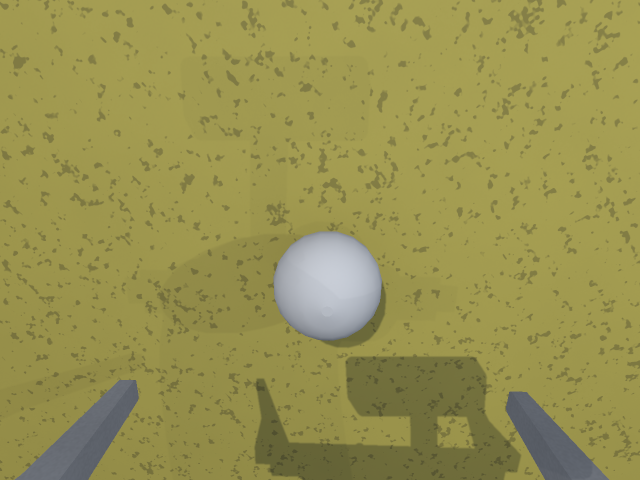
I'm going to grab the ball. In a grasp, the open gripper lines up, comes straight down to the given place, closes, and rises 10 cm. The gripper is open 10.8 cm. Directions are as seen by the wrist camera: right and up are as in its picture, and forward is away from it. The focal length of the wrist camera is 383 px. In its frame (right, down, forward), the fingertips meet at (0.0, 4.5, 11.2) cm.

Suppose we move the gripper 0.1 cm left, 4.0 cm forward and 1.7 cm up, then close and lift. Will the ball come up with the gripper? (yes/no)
no

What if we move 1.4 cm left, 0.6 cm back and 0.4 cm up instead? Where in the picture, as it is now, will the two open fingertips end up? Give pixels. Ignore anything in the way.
(78, 380) and (467, 392)
